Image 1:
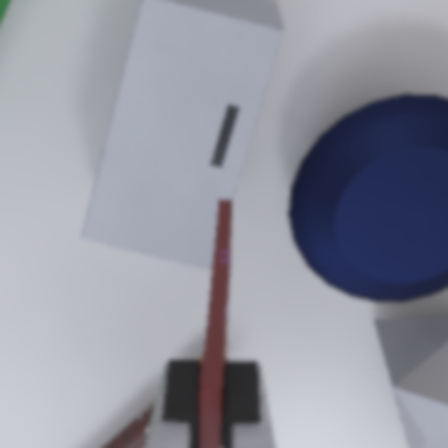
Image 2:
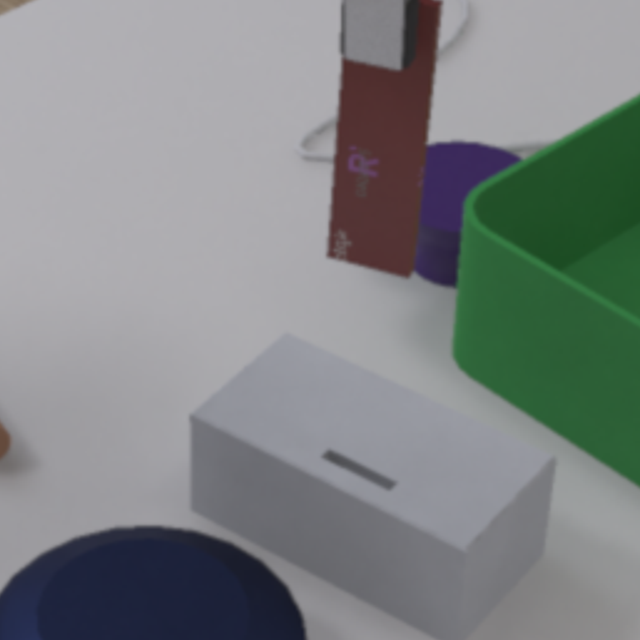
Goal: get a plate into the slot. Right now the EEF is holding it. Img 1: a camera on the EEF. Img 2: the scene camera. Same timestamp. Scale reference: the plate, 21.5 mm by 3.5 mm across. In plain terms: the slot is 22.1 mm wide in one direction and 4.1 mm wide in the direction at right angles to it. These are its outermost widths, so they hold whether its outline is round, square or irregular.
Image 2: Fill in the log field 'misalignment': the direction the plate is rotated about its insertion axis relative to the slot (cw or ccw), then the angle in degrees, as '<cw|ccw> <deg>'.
ccw 14
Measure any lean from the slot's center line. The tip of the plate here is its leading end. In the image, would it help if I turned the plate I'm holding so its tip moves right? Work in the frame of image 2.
Yes
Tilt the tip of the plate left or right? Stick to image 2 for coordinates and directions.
Right
